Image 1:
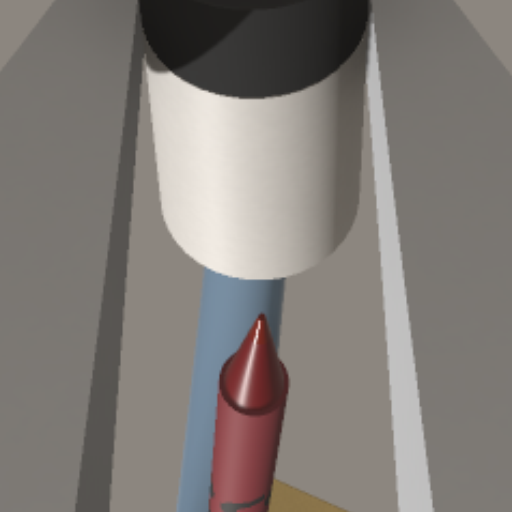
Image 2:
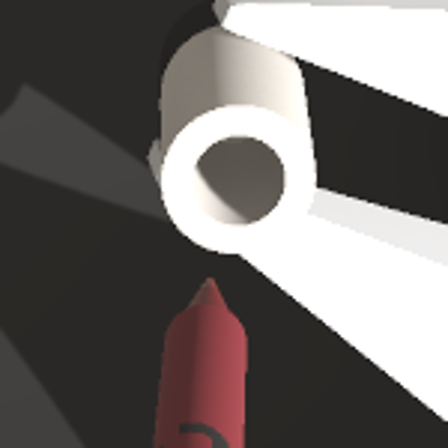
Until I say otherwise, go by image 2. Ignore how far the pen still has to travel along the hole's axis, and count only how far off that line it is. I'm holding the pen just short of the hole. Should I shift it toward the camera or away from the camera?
I should shift it away from the camera.

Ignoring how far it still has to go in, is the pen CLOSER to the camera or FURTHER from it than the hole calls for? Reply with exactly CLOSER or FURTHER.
CLOSER

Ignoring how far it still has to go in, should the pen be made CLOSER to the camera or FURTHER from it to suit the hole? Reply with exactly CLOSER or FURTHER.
FURTHER

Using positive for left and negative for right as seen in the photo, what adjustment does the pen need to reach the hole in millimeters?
-3.4 mm

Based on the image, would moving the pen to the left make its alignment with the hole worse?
Yes

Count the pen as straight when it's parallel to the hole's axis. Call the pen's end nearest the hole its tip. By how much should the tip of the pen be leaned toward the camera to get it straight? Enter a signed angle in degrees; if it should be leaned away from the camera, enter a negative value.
6°

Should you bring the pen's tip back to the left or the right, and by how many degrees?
The left, 2°

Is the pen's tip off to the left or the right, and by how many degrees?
The right, 2°

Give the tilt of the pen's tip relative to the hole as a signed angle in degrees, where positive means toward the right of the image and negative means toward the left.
+2°
